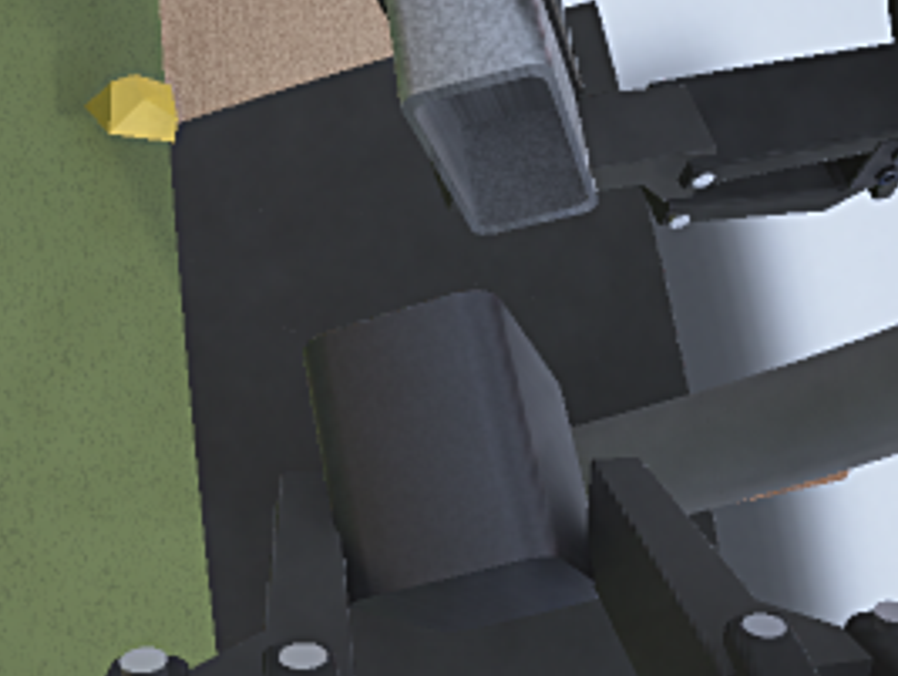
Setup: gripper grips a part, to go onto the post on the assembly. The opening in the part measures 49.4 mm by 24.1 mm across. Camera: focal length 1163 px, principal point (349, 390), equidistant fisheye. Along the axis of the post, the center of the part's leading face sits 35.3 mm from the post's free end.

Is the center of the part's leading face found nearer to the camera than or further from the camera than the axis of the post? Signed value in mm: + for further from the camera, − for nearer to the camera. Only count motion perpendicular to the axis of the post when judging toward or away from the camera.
-4.1
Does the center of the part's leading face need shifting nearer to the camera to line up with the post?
no
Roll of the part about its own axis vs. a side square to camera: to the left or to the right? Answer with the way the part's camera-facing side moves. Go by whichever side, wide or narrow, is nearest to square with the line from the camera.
left
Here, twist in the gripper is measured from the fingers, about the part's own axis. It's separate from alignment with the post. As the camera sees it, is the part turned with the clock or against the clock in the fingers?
against
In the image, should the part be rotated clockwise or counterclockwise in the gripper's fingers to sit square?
clockwise
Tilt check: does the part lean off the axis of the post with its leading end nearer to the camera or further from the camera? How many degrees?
1.3° nearer
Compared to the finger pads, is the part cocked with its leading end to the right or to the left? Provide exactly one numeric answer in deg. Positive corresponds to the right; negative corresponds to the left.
-7.3
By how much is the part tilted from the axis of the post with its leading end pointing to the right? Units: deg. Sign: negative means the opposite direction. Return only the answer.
-4.3
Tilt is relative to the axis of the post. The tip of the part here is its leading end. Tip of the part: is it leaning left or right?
Left.
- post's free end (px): (508, 158)
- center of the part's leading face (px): (444, 370)
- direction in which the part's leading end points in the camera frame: [-0.17, -0.93, 0.34]
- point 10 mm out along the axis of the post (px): (518, 213)
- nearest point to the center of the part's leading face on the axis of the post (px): (545, 365)
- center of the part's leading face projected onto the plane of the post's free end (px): (415, 160)
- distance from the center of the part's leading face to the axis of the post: 15.1 mm
